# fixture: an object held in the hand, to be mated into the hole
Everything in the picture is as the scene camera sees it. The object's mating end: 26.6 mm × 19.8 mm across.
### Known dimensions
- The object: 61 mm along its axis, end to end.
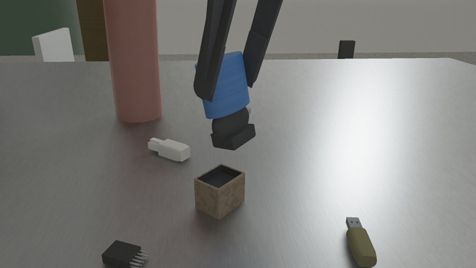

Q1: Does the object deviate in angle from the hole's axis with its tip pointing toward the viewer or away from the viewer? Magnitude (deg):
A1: 2° toward
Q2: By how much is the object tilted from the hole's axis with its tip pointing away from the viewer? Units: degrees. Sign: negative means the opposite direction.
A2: -2
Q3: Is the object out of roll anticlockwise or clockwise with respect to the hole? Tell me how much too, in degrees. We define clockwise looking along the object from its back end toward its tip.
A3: 0°
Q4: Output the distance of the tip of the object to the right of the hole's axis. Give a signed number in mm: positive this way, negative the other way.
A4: 11.0
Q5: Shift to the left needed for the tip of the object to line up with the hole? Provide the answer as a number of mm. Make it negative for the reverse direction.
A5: 11.0
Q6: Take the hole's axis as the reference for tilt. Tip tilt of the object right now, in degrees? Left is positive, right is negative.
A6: -10°
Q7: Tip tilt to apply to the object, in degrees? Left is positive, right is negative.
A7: +10°
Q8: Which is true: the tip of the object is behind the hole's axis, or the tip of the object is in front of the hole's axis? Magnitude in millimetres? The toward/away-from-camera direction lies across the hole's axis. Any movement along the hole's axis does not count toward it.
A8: 9.5 mm behind
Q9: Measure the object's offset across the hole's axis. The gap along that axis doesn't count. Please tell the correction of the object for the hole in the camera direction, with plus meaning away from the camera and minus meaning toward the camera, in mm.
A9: -9.5 mm
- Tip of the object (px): (235, 141)
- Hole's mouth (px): (219, 175)
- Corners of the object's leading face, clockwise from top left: (214, 147), (235, 133), (255, 136), (234, 150)
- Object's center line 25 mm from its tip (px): (228, 109)
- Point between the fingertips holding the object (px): (224, 89)
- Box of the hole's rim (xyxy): [196, 164, 242, 188]
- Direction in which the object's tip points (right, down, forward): [0.17, 0.92, 0.36]
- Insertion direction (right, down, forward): [-0.01, 0.92, 0.40]
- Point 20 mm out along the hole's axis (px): (219, 150)
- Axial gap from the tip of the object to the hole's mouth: 22.8 mm
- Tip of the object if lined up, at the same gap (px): (219, 147)
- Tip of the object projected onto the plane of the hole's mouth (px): (234, 169)
